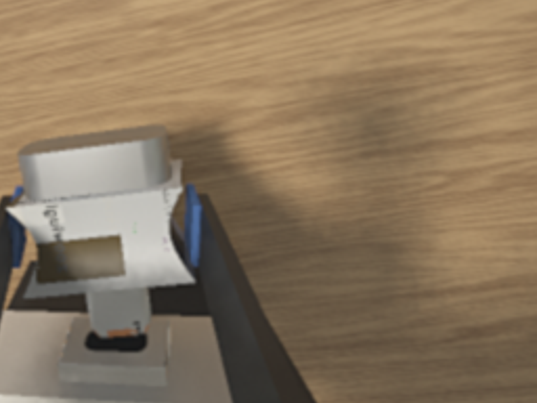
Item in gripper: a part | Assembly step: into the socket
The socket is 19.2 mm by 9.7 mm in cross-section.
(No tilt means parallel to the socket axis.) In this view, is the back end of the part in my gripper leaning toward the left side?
Yes

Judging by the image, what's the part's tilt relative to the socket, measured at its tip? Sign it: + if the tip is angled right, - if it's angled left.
4°

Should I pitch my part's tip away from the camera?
Yes.

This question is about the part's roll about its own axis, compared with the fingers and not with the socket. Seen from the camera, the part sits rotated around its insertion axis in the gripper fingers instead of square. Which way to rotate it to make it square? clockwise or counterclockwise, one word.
counterclockwise

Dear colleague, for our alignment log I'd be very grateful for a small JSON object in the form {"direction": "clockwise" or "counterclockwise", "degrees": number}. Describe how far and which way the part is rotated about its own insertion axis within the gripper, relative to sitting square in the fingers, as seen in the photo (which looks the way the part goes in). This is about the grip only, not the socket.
{"direction": "clockwise", "degrees": 6}

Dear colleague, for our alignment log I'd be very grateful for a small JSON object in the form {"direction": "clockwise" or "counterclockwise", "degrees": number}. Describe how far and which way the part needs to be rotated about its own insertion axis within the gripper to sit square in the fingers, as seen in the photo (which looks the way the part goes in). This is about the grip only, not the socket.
{"direction": "counterclockwise", "degrees": 6}

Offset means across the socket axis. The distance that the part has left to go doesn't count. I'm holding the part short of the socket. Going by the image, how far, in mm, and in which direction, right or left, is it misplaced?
2 mm, right

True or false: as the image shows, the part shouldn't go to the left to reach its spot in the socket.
False

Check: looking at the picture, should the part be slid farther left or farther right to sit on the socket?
Farther left
